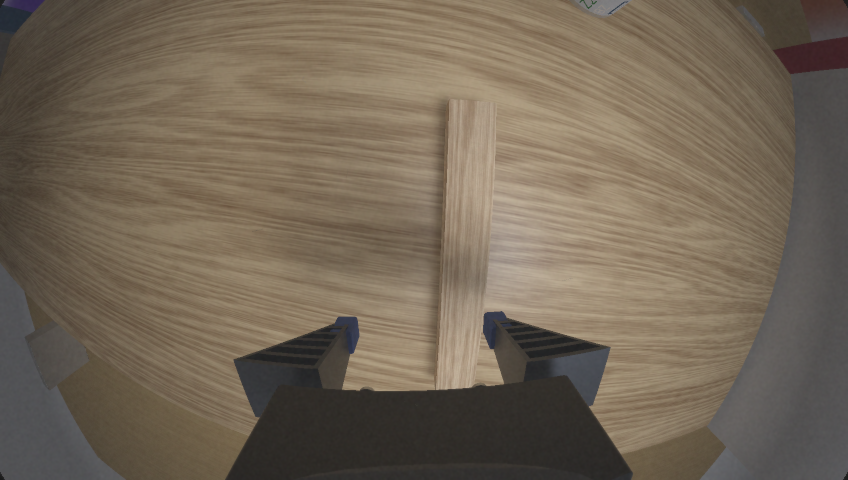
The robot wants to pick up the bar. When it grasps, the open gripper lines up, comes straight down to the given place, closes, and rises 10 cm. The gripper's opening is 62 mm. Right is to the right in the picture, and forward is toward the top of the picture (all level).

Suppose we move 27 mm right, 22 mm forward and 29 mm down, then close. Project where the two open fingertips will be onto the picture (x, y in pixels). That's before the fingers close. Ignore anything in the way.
(412, 267) and (520, 263)

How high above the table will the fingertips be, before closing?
25 mm

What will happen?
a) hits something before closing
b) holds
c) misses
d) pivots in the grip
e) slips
c

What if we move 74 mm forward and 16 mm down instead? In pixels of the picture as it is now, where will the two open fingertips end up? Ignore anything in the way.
(357, 173) and (482, 170)

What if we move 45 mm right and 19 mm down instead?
(446, 311) and (550, 303)

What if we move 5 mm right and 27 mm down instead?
(375, 305) and (481, 301)

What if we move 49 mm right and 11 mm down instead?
(455, 316) and (561, 307)
